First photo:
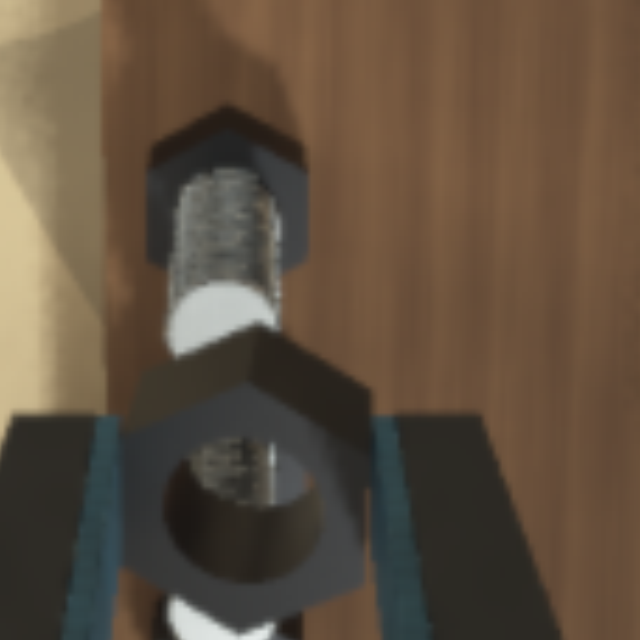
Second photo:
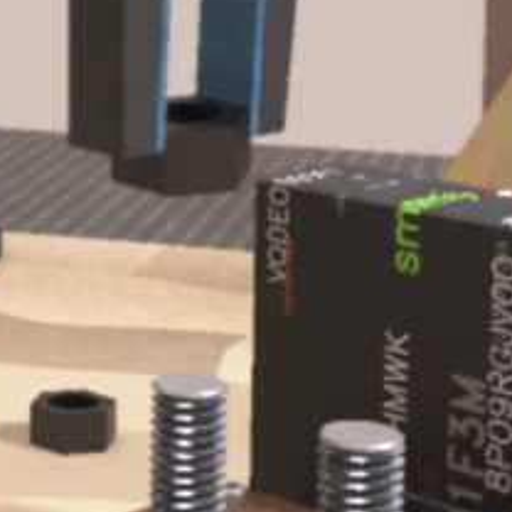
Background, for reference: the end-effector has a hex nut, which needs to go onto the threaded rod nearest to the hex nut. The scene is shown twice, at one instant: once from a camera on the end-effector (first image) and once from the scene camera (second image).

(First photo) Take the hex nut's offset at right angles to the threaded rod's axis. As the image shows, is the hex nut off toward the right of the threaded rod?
Yes
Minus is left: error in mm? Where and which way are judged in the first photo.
2.5 mm
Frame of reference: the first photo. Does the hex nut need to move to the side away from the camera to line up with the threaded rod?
Yes
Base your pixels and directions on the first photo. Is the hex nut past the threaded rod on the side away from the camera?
No
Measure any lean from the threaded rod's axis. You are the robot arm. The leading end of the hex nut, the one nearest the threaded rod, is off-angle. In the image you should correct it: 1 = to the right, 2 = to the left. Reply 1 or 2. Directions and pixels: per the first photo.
2
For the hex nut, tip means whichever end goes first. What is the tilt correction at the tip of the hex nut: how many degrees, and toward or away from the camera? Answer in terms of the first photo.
2.8° away from the camera
